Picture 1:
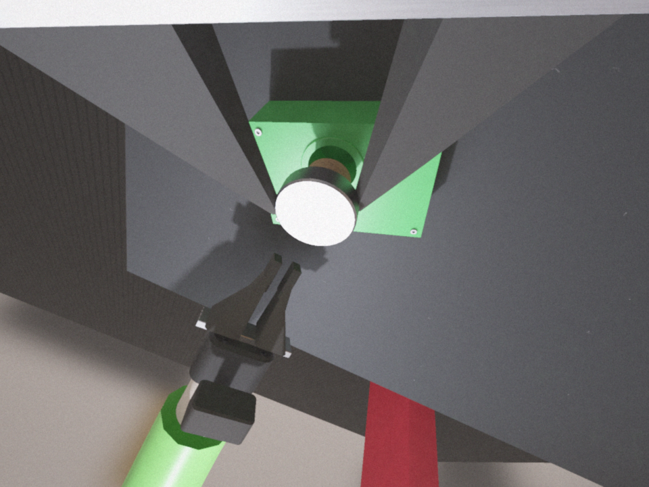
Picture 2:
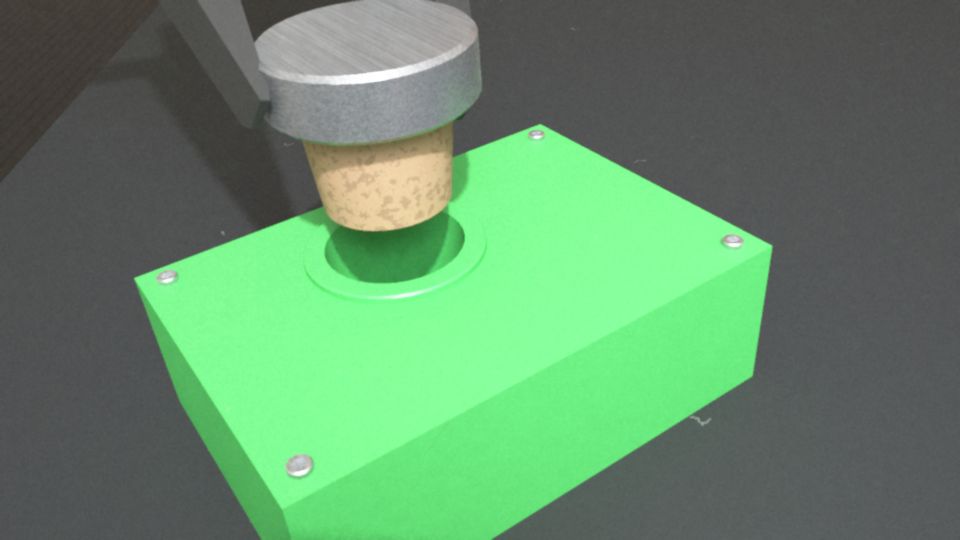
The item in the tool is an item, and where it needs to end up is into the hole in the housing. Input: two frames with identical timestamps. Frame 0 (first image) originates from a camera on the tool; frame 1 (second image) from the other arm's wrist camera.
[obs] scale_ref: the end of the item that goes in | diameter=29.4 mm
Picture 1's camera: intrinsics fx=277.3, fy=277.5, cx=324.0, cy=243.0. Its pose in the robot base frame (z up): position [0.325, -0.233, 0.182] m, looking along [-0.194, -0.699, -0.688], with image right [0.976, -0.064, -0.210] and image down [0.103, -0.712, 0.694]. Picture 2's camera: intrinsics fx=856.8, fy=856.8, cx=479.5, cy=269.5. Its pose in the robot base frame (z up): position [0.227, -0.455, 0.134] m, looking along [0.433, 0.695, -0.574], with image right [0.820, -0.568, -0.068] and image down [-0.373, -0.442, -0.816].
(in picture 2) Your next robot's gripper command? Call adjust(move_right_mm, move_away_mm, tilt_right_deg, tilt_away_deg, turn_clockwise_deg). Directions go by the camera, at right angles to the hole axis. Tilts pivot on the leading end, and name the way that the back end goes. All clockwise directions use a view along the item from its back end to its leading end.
adjust(0.0, 0.1, 0, 0, 0)
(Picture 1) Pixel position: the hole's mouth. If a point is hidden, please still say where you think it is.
(332, 169)
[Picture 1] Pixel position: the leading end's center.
(328, 179)
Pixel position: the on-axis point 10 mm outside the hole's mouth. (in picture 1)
(328, 178)
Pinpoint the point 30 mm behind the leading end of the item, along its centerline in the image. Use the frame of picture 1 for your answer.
(316, 211)
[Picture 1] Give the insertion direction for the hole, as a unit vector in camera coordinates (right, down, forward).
[0.21, -0.69, 0.69]
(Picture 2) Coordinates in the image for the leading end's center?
(388, 196)
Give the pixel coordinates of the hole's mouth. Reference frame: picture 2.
(394, 242)
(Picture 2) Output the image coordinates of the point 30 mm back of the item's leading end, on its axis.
(366, 53)
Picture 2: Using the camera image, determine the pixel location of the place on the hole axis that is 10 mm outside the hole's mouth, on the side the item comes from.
(388, 200)
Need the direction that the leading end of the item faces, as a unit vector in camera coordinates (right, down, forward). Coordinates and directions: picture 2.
[0.07, 0.82, 0.57]
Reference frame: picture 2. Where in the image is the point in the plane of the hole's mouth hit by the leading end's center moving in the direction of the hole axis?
(395, 242)
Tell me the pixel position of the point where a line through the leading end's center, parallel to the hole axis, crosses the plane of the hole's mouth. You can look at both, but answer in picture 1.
(332, 169)
